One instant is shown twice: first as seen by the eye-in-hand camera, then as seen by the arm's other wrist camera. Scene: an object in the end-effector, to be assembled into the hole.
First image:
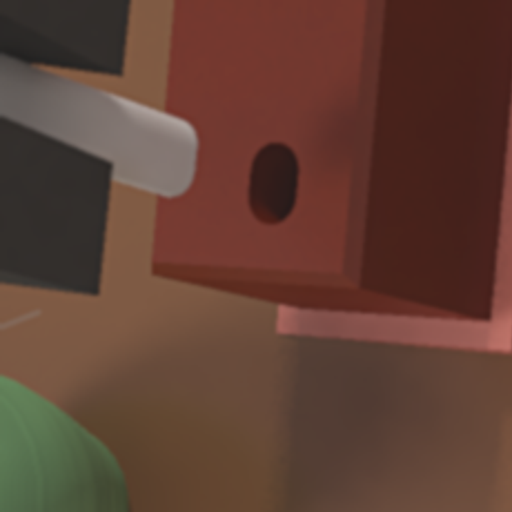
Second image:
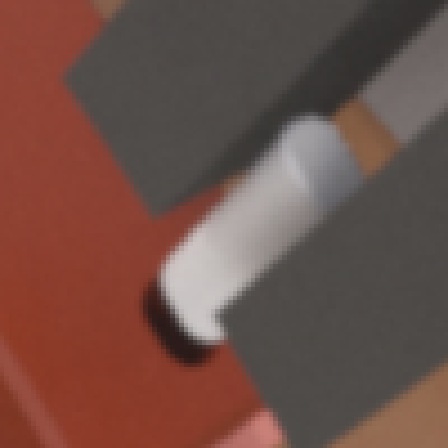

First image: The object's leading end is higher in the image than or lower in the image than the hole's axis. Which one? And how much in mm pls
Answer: lower, 0.6 mm

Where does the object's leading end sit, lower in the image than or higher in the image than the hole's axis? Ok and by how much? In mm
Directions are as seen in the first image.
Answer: lower, 0.6 mm

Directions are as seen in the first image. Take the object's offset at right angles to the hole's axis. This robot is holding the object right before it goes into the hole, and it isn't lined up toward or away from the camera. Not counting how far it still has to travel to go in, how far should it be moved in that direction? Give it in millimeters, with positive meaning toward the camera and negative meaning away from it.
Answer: +2.1 mm

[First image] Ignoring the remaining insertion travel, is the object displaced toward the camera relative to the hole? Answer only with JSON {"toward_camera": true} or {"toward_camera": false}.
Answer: {"toward_camera": false}

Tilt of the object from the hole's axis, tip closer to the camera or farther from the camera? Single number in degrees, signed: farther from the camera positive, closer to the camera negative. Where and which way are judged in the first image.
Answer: 3

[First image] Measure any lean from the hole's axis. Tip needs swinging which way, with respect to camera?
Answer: Toward the camera.
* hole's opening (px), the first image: [273, 183]
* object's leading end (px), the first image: [176, 159]
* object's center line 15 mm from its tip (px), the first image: [36, 112]
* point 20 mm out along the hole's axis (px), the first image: [94, 126]
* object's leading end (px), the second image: [199, 297]
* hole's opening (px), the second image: [182, 319]
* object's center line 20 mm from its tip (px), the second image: [301, 191]
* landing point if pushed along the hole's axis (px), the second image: [163, 334]
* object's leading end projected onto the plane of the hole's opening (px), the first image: [255, 184]

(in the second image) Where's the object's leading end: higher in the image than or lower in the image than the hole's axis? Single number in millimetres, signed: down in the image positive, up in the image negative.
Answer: 1.0

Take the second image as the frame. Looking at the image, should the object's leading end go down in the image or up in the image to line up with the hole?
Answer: up

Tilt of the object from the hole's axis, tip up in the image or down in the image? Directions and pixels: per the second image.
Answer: down
